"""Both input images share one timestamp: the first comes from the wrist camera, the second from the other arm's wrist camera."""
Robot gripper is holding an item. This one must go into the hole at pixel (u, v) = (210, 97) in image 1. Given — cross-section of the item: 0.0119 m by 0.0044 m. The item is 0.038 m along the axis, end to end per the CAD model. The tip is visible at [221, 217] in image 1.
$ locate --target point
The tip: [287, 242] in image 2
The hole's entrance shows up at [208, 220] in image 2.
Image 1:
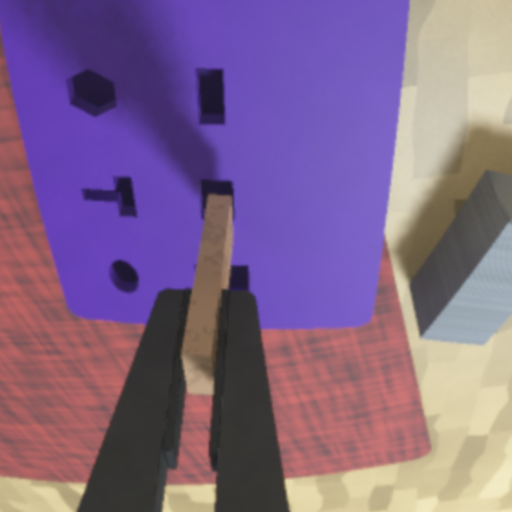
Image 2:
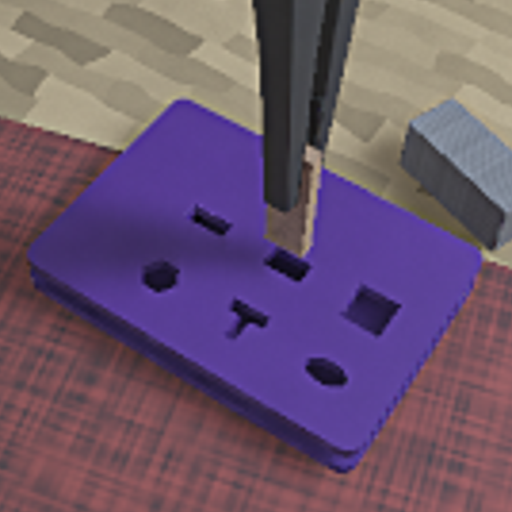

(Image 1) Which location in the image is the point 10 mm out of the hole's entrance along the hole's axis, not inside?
[205, 127]
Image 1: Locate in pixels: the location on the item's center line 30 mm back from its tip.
[204, 335]
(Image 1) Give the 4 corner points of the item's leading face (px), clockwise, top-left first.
[208, 194], [231, 195], [233, 238], [211, 237]
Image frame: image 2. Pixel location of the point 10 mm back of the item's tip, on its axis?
[289, 219]
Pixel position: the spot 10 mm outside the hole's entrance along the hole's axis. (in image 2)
[209, 197]
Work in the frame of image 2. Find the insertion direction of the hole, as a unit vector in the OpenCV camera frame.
[-0.02, 0.60, 0.80]
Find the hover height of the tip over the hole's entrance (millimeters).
7 mm
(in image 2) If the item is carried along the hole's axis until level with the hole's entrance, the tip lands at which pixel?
[285, 258]
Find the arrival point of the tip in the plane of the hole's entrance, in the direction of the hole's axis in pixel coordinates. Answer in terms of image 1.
[223, 195]
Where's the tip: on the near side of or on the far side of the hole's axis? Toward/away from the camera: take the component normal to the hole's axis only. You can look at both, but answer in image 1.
far side
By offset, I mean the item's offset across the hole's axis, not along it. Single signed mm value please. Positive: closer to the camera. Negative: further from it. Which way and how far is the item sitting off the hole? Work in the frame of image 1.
-24
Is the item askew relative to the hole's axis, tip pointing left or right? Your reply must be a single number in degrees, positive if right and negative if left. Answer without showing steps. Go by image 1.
1.5
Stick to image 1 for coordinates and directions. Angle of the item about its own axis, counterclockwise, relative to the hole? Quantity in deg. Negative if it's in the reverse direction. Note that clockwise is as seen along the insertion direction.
0.0
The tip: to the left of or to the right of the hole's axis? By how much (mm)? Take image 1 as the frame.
right, 5 mm
